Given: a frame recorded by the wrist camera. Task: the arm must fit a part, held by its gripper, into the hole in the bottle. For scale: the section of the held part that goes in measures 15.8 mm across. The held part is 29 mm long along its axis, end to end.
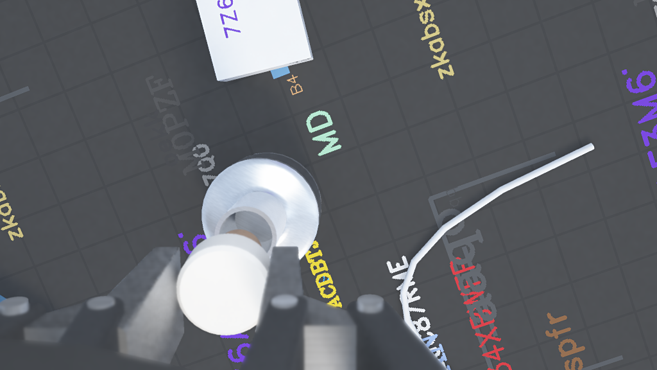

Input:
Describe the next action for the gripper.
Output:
Swing the part's back end 3 degrees left and 5 degrees up in the image, pivoting on its tip. Move the part 1.9 mm left and 1.2 mm down in the image. Then slide it straight in.

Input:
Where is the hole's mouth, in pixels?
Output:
(245, 237)

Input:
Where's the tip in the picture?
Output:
(239, 251)

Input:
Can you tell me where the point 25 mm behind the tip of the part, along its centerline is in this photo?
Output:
(226, 285)

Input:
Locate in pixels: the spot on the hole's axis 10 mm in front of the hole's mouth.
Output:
(240, 244)

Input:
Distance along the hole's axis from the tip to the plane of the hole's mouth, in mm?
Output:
22.5 mm

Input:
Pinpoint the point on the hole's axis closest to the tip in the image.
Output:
(232, 255)

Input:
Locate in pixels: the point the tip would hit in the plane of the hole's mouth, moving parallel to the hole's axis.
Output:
(251, 233)
